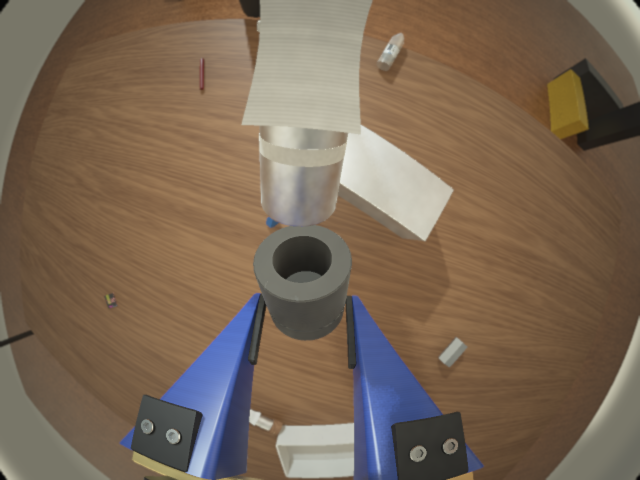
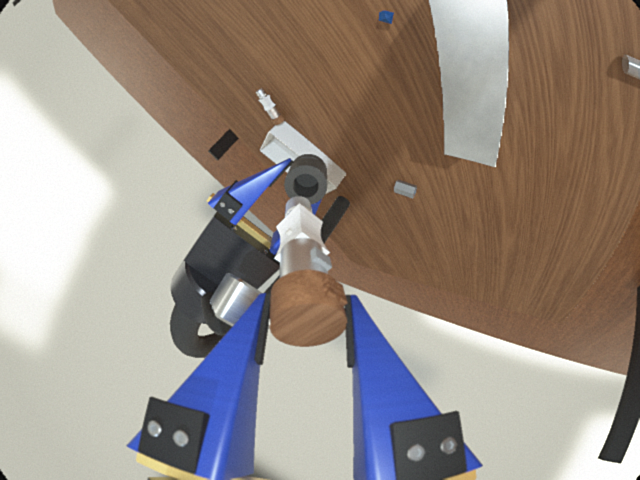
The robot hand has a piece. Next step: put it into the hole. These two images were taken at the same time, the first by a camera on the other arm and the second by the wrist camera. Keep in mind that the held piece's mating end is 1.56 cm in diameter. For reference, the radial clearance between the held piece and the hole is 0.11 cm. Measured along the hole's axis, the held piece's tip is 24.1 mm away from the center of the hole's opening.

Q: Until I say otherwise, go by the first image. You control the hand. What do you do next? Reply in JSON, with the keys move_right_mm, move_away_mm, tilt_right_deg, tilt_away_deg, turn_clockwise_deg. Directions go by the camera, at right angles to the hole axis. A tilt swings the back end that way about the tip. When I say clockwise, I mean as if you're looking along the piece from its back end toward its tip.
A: {"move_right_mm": -0.2, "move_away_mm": 5.0, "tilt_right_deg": -7, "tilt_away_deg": -4, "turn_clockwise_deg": 0}

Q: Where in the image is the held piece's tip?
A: (298, 204)

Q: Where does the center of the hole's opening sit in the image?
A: (302, 257)

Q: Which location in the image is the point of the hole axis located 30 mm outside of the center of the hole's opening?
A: (294, 168)

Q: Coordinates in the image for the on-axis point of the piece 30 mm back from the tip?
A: (311, 53)

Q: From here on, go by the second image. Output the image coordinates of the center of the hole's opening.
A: (305, 185)

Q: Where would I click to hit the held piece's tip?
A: (298, 207)

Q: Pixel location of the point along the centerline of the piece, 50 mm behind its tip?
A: (302, 261)

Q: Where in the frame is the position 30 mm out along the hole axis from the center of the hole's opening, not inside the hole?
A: (301, 205)

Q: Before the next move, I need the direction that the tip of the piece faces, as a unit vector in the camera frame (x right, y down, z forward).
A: [-0.11, -0.58, 0.80]

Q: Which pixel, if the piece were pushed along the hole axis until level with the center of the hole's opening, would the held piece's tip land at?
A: (301, 191)

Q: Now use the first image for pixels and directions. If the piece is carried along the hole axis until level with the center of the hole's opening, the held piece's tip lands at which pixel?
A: (304, 271)
